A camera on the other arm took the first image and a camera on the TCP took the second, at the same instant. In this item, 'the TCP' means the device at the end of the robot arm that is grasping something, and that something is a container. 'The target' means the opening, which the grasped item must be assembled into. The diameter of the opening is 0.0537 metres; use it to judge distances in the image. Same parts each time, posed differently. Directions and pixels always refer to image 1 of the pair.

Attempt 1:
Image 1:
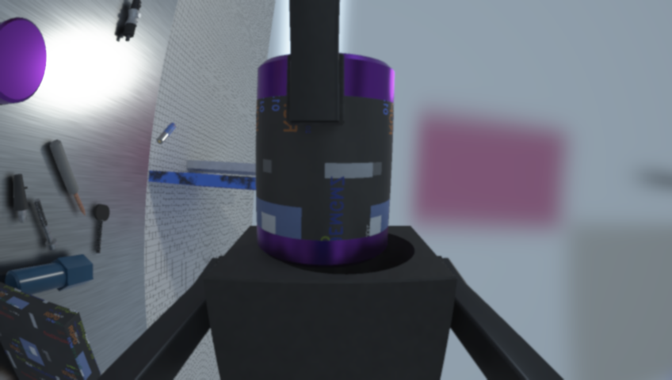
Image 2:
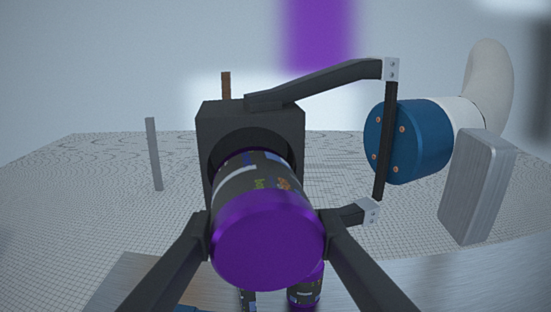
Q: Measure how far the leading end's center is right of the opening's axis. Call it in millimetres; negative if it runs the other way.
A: -8.2
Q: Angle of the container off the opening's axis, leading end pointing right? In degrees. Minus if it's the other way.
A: -1
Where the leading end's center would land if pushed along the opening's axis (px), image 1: (321, 247)

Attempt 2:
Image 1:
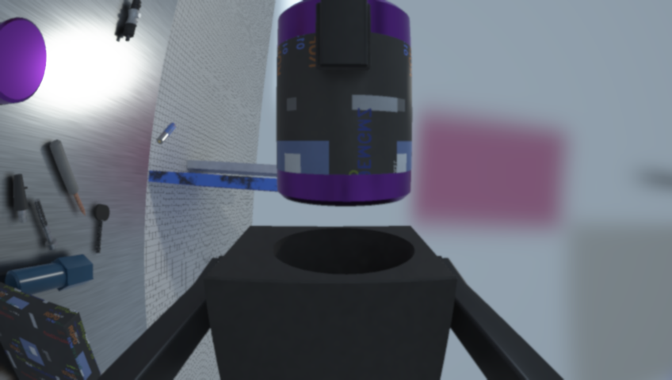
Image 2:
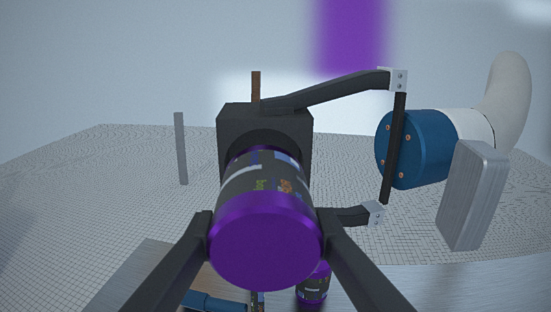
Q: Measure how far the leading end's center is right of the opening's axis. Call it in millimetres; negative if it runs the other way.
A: 0.0
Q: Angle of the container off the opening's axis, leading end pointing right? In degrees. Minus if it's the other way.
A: 0
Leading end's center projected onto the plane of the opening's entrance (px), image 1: (343, 246)

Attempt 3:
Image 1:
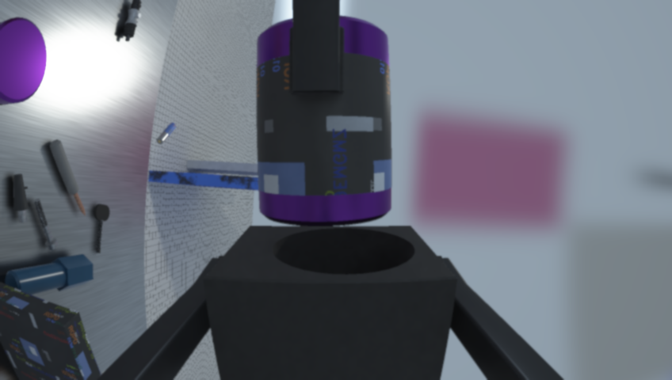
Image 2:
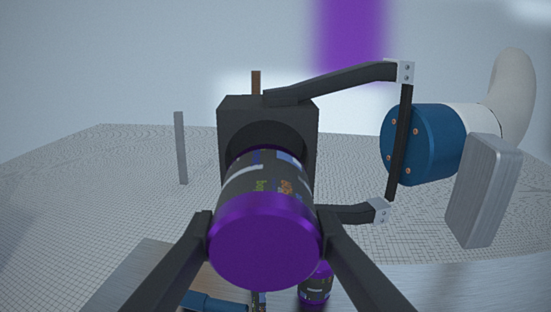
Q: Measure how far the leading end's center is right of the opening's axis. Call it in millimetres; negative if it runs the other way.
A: -6.8
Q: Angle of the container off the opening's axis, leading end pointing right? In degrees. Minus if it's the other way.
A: +1
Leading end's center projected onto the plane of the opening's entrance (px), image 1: (325, 246)

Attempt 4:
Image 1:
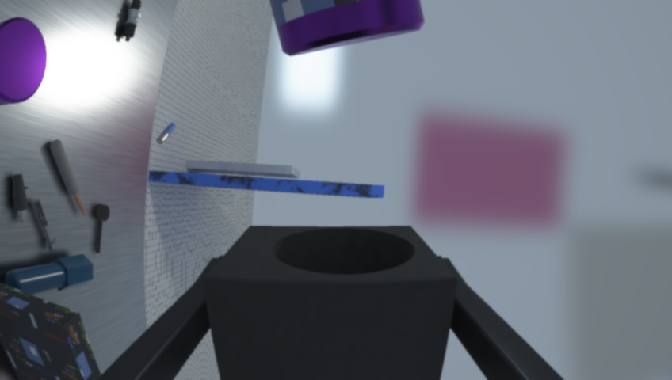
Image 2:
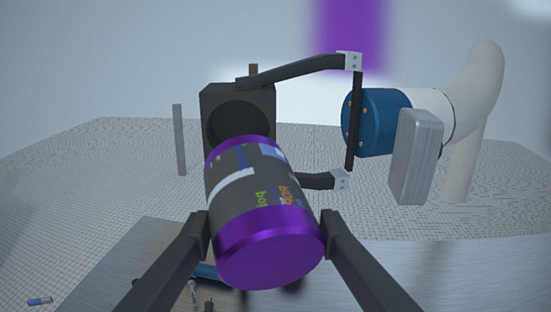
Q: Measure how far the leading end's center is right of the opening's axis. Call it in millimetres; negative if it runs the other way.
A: +3.7
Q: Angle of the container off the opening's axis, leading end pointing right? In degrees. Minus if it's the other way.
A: +12
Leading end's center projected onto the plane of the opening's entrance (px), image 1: (353, 255)

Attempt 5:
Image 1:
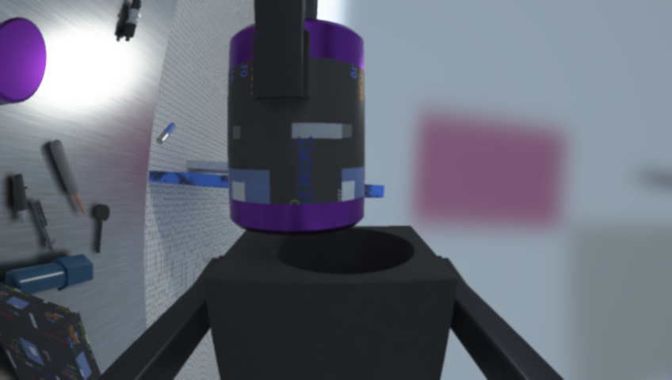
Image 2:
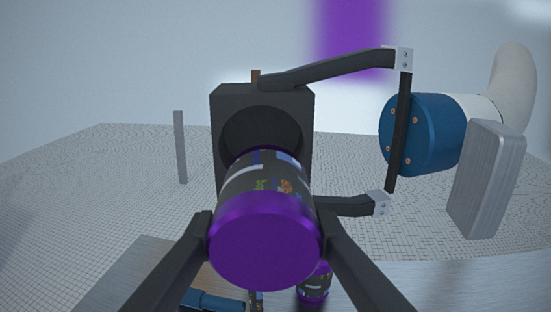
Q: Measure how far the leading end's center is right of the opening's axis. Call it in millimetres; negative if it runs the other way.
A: -17.1
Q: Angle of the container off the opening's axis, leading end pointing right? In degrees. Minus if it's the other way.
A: 0
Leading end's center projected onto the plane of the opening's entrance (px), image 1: (297, 248)

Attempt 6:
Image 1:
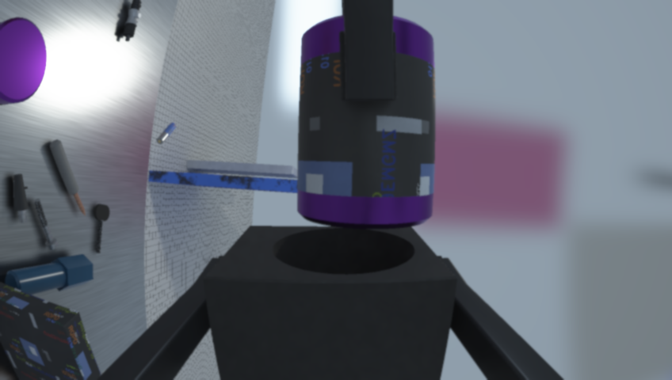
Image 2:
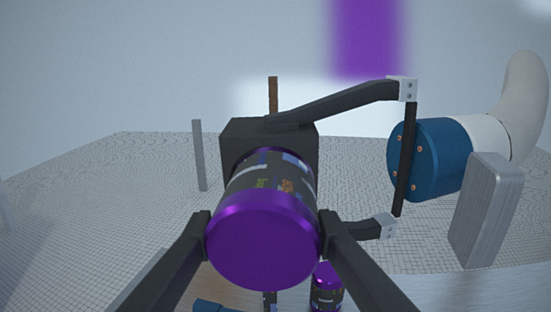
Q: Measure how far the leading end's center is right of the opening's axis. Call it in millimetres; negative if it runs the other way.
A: +7.6
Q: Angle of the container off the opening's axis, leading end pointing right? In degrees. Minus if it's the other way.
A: -1
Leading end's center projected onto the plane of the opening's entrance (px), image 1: (363, 249)
